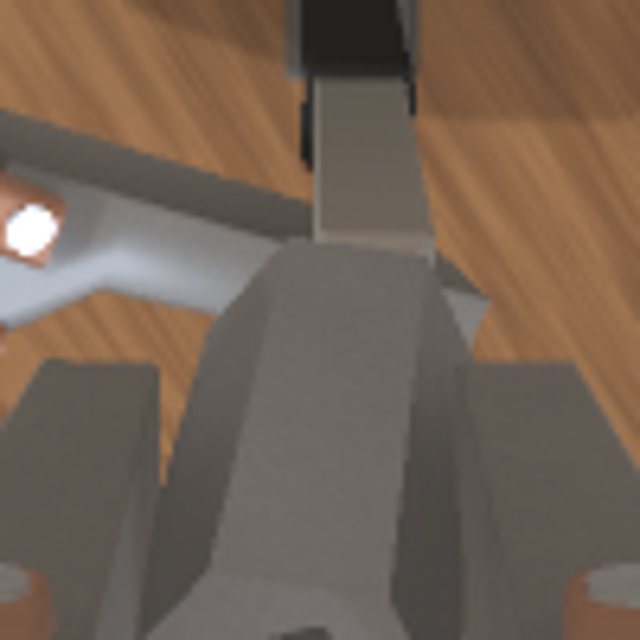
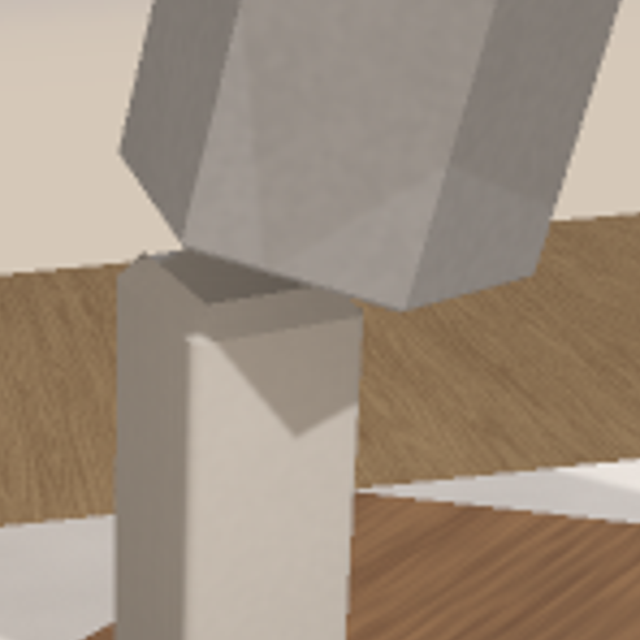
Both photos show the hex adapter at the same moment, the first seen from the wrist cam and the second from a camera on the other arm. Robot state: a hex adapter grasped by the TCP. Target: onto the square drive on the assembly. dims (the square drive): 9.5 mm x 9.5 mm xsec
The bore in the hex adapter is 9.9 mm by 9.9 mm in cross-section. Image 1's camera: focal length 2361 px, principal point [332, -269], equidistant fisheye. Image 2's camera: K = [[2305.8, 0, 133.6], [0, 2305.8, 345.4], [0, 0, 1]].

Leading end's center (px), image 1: [343, 348]
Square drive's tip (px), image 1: [375, 297]
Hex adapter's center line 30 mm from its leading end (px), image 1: [305, 563]
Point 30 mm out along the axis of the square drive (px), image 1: [388, 428]
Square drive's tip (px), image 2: [239, 269]
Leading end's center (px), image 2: [322, 218]
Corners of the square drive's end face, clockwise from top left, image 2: [134, 252], [273, 230], [347, 285], [201, 310]
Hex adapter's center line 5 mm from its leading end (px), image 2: [348, 122]
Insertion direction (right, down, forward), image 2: [-0.01, 0.91, 0.41]
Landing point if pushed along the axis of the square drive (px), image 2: [319, 277]
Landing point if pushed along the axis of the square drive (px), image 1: [342, 336]
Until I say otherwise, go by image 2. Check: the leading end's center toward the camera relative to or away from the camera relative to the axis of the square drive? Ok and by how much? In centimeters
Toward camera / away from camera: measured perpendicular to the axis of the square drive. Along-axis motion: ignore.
Toward, 0.1 cm
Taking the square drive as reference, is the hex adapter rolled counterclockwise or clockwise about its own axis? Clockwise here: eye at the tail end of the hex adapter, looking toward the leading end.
Counterclockwise
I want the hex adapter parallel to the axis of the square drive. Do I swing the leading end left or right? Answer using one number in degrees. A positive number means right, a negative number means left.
12
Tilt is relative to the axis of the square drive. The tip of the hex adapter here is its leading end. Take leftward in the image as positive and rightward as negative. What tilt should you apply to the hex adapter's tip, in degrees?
-12°
